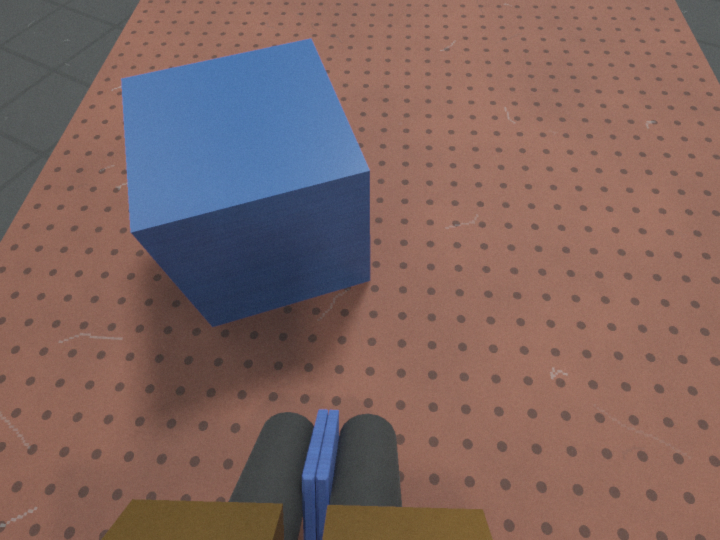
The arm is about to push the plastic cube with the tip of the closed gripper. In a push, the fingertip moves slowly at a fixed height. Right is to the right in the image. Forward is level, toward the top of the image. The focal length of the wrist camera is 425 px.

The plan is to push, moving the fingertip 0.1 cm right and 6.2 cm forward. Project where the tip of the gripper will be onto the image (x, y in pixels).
(341, 220)

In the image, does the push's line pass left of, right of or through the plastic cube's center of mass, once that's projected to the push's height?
Right of it

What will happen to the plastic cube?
It slides, and turns counterclockwise by about 20° (seen from above).

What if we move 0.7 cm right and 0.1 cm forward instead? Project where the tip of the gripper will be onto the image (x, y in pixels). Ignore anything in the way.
(360, 433)

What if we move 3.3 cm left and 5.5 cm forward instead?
(224, 239)
